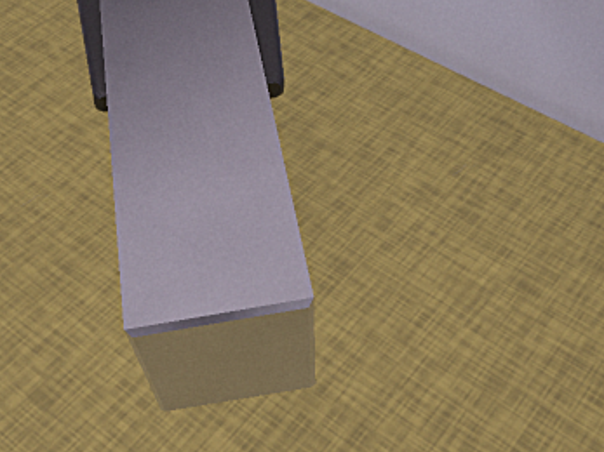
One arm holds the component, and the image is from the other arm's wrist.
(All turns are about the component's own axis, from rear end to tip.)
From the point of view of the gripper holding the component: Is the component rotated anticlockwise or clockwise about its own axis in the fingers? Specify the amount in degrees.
Clockwise, 7°

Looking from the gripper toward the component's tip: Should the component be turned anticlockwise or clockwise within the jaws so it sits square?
Anticlockwise

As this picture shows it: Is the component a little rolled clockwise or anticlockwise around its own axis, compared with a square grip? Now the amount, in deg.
Anticlockwise, 7°
